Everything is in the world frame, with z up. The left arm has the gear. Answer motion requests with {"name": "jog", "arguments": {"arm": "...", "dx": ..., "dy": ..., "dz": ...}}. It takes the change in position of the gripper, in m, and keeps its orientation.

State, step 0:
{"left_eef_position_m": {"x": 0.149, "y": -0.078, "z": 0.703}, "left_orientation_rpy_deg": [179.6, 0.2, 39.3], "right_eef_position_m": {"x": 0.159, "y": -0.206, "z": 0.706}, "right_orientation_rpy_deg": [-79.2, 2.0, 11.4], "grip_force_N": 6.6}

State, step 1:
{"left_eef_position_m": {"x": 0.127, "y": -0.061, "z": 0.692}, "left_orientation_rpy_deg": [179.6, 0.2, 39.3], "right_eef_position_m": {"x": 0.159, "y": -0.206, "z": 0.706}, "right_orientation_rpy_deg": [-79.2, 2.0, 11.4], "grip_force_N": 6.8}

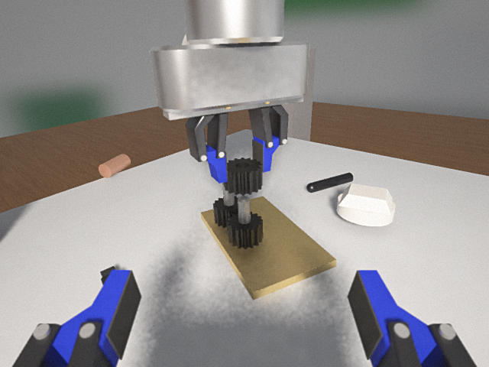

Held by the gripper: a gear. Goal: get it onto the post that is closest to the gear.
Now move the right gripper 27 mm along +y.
{"name": "jog", "arguments": {"arm": "right", "dx": 0.000, "dy": 0.027, "dz": 0.000}}

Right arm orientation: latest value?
[-79.2, 2.0, 11.4]

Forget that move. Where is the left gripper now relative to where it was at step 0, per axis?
{"x": -0.022, "y": 0.017, "z": -0.011}
